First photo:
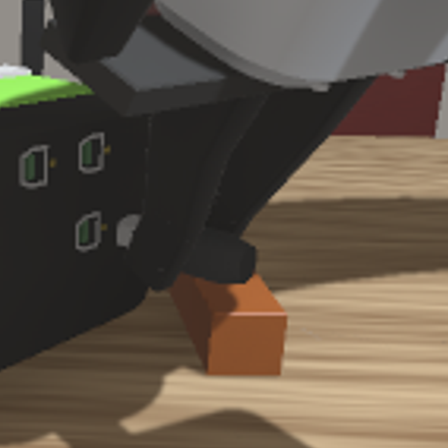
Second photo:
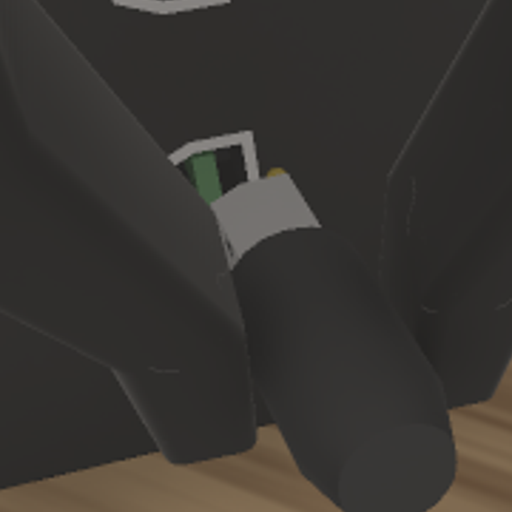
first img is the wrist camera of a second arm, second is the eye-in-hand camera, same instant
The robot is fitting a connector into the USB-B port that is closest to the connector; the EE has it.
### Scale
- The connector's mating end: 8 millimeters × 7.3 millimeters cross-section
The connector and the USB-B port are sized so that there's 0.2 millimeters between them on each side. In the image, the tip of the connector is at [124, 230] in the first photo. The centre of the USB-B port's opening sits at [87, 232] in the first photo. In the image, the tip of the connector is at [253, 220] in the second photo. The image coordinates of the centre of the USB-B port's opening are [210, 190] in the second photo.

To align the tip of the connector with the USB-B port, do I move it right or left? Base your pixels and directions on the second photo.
Left

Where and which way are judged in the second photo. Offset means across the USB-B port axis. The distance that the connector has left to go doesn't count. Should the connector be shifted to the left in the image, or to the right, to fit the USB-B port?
It should be shifted to the left.

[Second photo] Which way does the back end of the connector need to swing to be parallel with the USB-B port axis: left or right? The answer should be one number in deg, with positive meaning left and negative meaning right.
+4

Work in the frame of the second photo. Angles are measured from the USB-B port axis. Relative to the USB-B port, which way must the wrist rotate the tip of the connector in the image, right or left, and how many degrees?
Right, 4 degrees

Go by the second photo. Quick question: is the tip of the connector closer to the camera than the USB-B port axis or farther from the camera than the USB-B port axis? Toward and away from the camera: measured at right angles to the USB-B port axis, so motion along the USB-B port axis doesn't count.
Closer

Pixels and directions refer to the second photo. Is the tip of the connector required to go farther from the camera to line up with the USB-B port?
Yes

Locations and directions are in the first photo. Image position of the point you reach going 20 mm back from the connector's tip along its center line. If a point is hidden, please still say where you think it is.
[188, 248]

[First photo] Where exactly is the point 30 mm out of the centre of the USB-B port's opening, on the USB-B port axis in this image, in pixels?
[175, 261]

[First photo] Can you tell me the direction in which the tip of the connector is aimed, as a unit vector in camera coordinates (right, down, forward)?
[-0.76, -0.20, 0.62]

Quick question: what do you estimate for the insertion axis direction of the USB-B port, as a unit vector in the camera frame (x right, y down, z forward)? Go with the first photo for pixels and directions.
[-0.70, -0.23, 0.68]

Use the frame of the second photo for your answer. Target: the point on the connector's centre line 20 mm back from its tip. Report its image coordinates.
[324, 345]

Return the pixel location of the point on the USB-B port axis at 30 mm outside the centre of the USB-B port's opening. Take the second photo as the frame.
[280, 377]

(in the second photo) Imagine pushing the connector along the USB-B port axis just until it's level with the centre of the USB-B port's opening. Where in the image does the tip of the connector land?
[228, 158]

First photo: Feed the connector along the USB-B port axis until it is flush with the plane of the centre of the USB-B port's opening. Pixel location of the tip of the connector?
[93, 221]

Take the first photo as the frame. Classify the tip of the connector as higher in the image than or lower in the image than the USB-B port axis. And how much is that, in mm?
3.6 mm higher
